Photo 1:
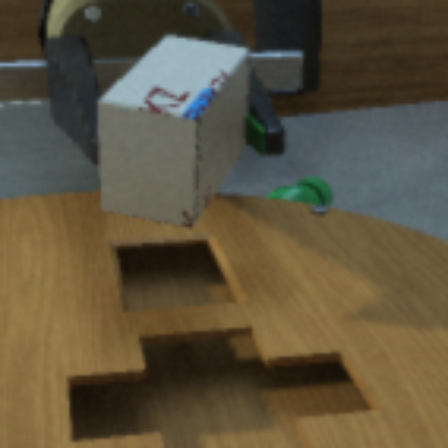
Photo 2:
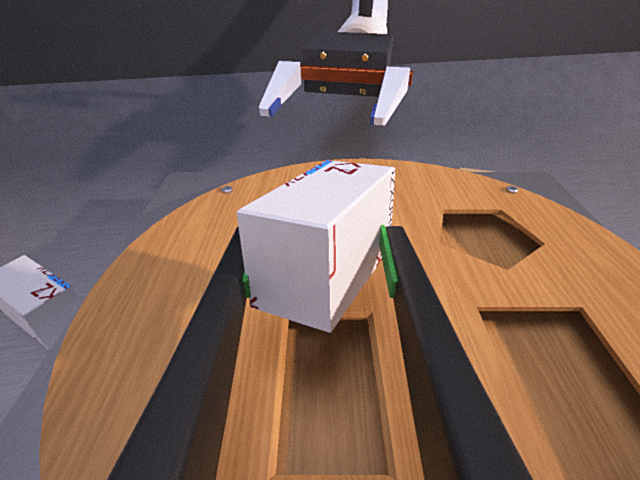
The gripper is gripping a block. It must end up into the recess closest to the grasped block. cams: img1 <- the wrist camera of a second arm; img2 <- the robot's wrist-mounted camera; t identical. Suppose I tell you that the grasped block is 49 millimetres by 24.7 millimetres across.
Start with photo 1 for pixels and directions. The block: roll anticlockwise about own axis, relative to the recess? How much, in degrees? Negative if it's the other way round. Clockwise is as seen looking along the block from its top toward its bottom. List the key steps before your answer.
Across its bottom, its midline runs from (137, 172) to (218, 187)
Matched to the recess, that would run from (135, 181) to (219, 178)
So it's rolled about 27° clockwise
=> -27
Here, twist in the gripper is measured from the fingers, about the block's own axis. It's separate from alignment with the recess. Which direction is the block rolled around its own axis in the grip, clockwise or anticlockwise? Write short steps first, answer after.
Across its bottom, its midline runs from (137, 172) to (218, 187)
Square in the fingers, that would run from (135, 181) to (219, 178)
So it's rolled about 27° clockwise
=> Clockwise
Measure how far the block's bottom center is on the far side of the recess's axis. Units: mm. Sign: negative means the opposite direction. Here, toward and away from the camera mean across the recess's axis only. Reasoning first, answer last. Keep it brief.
Photo 1: bottom at (177, 179), recess at (172, 268)
Photo 2: bottom at (328, 275), recess at (329, 380)
Let g be the gap along the axis, d the offset away from photo 1's camera, and s the offset to the right in photo 1
s ≈ 2.5 mm
In photo 1 it looks 24.0 mm out along the axis: 0.93 g + 0.36 d = 24.0
In photo 2 it looks 30.9 mm out along the axis: 0.52 g - 0.85 d + 0.06 s = 30.9
Solving: g = 32.2 mm, d = -16.5 mm
=> -16.5
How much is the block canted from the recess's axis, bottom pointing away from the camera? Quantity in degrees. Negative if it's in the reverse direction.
+11
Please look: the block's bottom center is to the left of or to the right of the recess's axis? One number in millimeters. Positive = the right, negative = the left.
+2.5
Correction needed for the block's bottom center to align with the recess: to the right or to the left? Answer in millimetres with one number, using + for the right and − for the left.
-2.5
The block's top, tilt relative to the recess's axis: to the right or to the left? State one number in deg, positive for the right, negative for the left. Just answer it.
+3
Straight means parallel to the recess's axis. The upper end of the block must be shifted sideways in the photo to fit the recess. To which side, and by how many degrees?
Left, 3°
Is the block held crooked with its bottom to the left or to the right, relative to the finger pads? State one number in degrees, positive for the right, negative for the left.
-2
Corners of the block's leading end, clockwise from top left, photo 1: (166, 138), (241, 152), (190, 228), (104, 211)
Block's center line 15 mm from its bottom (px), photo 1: (178, 127)
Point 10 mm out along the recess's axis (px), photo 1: (171, 237)
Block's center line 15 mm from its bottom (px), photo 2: (327, 232)
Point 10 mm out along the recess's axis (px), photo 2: (330, 362)
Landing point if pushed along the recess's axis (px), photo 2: (327, 338)
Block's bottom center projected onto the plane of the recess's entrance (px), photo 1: (181, 288)
